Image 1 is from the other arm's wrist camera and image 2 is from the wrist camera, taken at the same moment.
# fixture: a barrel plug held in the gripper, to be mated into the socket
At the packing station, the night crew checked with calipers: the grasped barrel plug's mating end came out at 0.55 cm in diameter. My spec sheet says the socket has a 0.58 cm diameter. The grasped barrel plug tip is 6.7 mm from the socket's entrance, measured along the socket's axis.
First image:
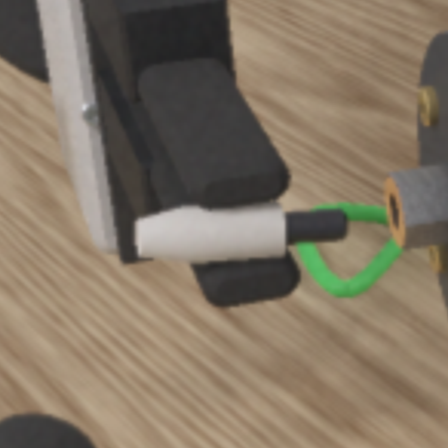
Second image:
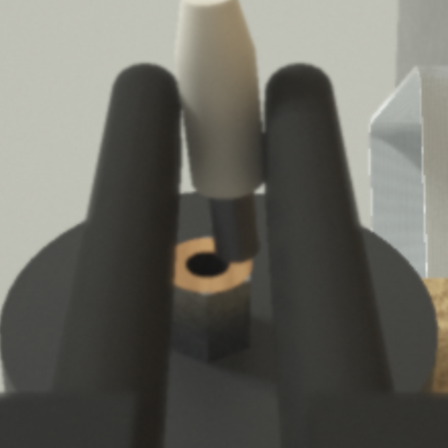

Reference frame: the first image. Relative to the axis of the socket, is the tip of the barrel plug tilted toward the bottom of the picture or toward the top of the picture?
Down

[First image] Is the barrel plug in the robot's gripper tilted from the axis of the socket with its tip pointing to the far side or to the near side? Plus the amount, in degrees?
Far side, 2 degrees

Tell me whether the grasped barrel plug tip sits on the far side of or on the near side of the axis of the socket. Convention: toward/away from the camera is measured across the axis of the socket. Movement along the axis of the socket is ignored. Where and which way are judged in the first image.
Far side
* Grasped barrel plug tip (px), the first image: [346, 224]
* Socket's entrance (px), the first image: [394, 211]
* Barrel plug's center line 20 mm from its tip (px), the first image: [225, 232]
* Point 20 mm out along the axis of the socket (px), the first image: [273, 231]
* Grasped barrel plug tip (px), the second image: [237, 254]
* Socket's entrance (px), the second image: [207, 264]
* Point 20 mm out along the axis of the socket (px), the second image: [206, 130]
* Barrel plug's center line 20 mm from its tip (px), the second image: [221, 109]
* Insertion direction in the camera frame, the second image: [0.00, 0.89, 0.46]
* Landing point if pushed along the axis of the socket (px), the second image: [237, 298]
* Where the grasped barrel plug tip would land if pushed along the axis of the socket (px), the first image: [385, 217]

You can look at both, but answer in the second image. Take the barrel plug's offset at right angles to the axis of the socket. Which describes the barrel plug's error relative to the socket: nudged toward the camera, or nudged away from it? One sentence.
It's nudged toward the camera.

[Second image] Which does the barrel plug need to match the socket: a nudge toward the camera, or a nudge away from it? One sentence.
It needs a nudge away from the camera.
